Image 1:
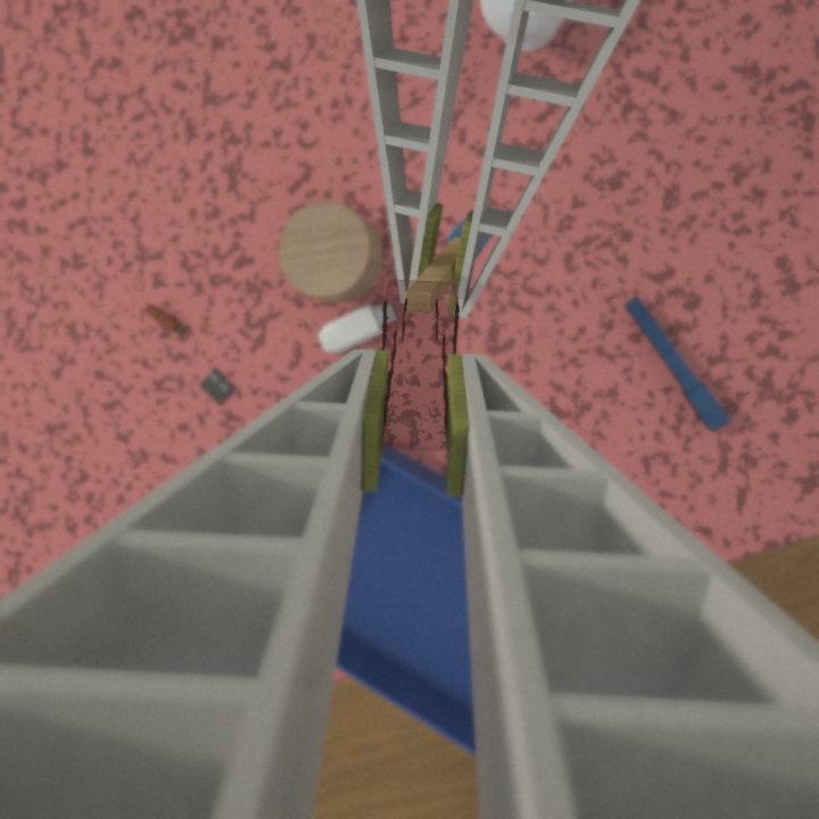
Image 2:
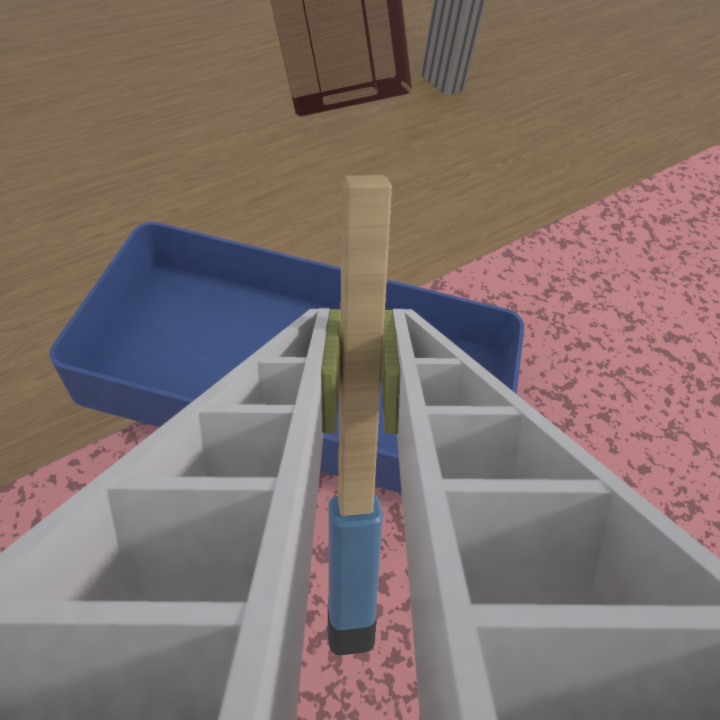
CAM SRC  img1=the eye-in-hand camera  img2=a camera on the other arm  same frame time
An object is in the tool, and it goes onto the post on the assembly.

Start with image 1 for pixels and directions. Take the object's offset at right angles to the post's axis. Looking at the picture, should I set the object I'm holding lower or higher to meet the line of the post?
lower
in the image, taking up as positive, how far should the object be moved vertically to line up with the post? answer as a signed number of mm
-1.6 mm
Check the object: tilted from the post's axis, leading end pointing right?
no
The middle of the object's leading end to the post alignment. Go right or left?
left
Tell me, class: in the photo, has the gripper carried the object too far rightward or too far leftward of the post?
It has carried it too far rightward.
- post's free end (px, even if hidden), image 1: (418, 302)
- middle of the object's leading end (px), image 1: (421, 309)
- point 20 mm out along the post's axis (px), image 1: (394, 332)
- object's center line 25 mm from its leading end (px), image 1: (418, 355)
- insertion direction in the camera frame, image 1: [0.23, -0.41, 0.88]
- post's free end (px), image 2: (366, 179)
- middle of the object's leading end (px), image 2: (348, 95)
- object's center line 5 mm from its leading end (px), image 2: (340, 48)
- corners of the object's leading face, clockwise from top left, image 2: (291, 97), (394, 75), (414, 93), (296, 118)
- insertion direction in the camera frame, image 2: [-0.03, 0.84, 0.54]
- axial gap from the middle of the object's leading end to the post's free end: 10.2 mm
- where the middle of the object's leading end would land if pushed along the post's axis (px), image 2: (347, 183)
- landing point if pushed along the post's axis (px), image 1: (431, 295)
